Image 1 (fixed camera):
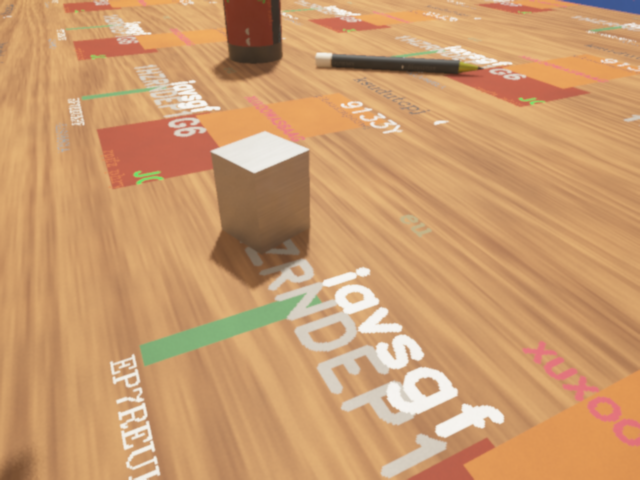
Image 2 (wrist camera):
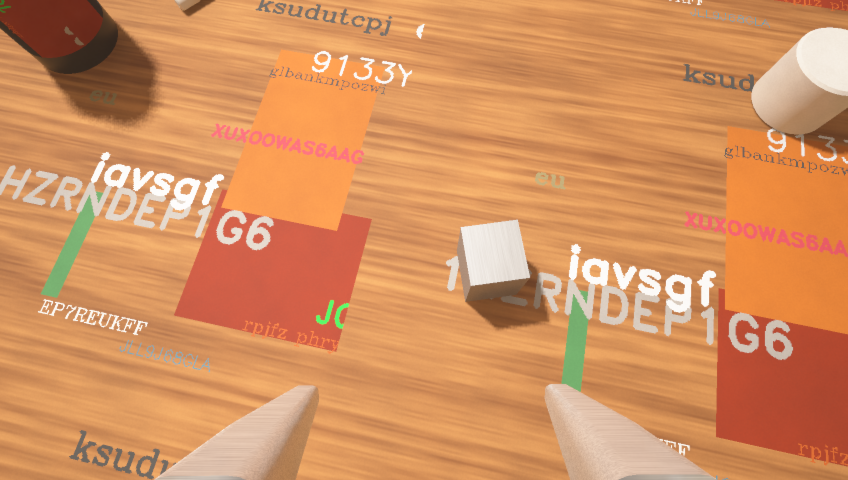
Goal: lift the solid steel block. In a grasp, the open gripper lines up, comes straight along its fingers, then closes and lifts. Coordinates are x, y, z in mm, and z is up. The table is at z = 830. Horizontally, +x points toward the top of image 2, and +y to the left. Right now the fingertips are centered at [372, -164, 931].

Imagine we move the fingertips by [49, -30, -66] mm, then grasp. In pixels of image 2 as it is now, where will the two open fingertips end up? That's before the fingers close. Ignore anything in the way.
[424, 282] and [569, 281]

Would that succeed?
No.

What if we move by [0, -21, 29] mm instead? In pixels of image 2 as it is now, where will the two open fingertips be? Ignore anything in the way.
[379, 393] and [663, 392]

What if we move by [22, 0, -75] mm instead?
[359, 345] and [503, 344]

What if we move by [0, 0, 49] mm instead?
[261, 392] and [602, 390]

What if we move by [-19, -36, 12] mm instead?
[444, 471] and [705, 471]
